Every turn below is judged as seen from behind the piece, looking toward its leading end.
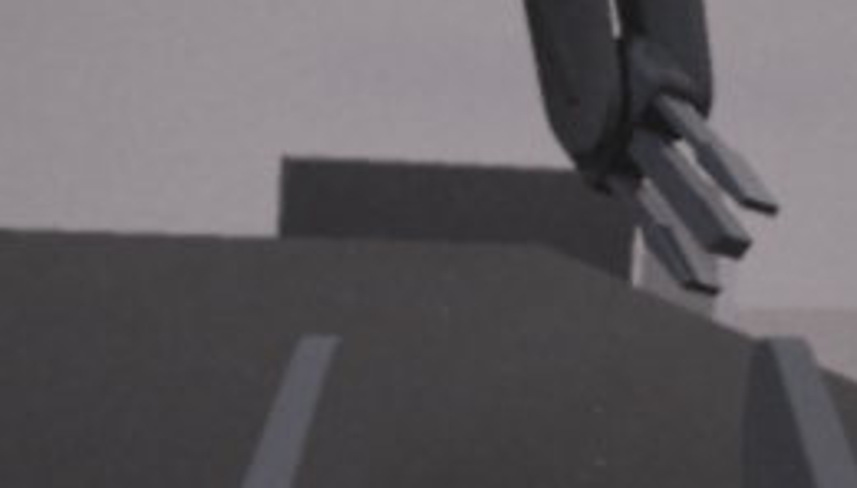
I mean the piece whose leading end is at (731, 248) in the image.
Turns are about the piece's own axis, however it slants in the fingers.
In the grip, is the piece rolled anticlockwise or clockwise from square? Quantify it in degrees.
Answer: anticlockwise, 20°
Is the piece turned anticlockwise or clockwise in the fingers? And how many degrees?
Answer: anticlockwise, 20°
